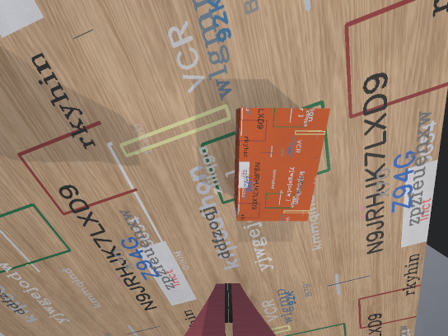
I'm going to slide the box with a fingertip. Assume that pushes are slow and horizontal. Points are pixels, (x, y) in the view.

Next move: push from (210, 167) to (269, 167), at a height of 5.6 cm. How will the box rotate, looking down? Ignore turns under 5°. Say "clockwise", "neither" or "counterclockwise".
neither
